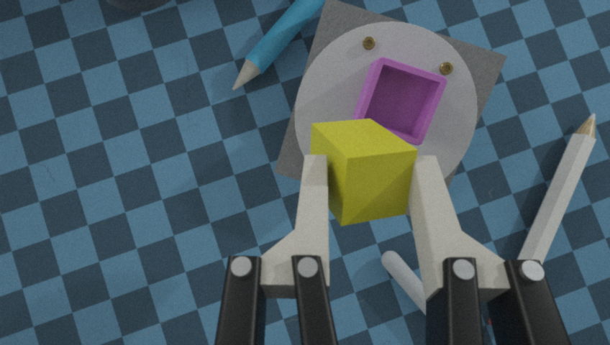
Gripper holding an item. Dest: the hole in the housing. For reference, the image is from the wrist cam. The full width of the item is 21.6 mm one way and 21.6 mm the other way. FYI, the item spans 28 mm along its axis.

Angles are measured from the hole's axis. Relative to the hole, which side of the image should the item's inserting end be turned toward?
Right

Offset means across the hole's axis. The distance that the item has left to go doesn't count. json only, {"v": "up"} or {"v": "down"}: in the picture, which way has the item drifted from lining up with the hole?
{"v": "down"}

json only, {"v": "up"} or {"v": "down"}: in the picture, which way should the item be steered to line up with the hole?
{"v": "up"}

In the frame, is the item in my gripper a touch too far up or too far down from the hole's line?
down

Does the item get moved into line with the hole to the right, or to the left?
right

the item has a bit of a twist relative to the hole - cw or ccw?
ccw

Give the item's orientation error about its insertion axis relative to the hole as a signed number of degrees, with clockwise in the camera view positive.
-17°

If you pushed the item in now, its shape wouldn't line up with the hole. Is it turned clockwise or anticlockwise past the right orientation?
It's turned anticlockwise past it.

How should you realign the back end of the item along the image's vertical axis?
Tilt it up

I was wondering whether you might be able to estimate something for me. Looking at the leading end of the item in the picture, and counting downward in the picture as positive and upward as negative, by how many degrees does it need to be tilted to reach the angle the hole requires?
+13°
